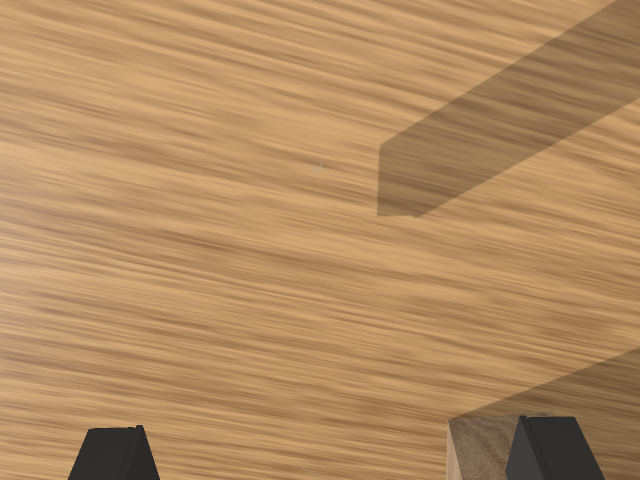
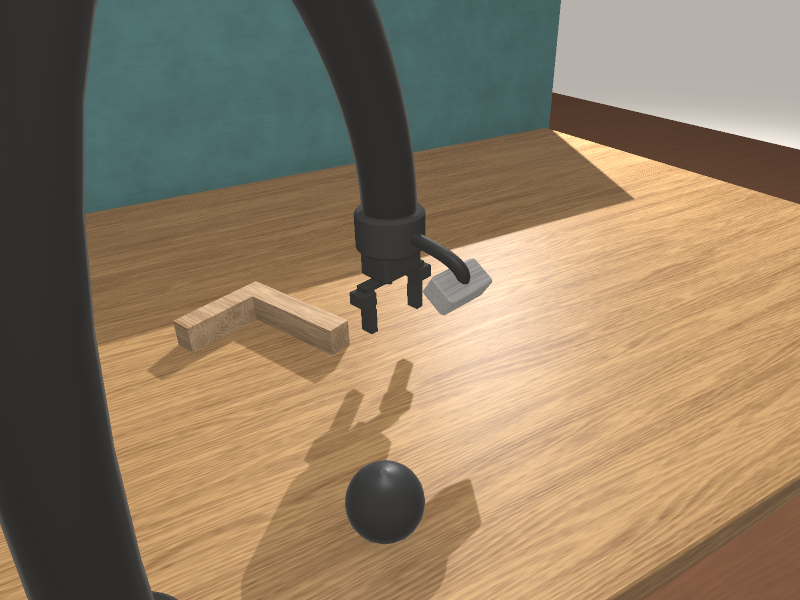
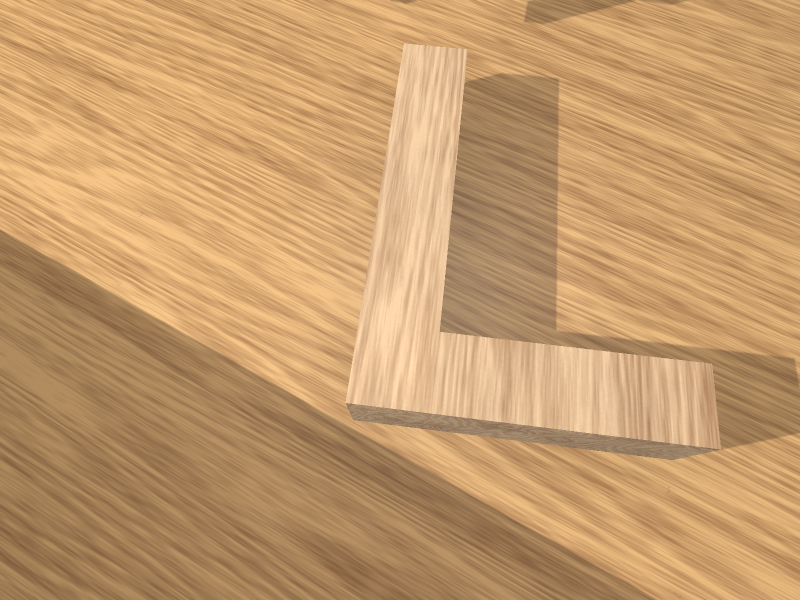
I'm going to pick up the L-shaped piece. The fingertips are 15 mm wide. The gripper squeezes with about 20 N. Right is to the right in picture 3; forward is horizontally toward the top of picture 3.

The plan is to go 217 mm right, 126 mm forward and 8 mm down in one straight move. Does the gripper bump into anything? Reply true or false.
true
